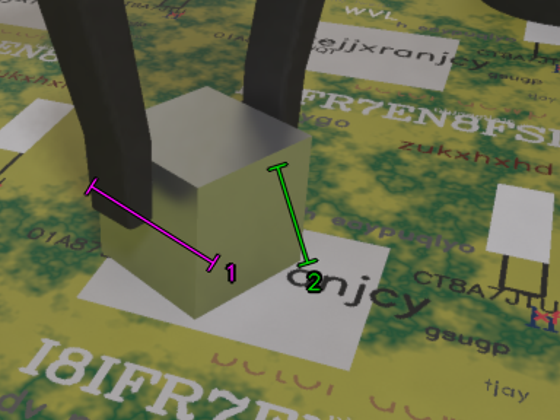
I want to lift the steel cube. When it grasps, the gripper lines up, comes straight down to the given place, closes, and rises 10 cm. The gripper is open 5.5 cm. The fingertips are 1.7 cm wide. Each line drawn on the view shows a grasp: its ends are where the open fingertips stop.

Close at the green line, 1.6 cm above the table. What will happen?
It slips out as the fingers close.
